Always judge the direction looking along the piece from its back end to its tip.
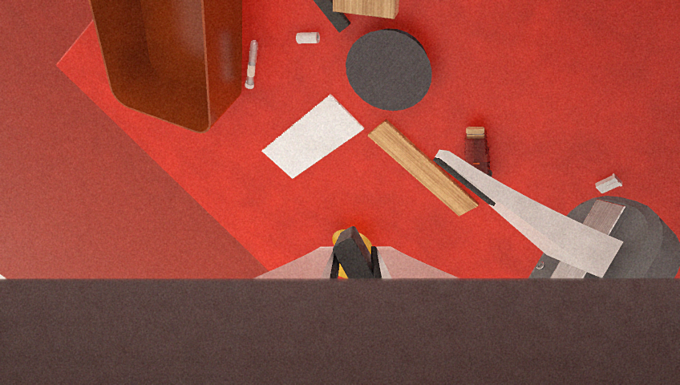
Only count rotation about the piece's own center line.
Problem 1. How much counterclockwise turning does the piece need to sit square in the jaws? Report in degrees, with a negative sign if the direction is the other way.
-28.7
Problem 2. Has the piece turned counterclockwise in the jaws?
Yes
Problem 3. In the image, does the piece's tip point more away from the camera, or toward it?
Away
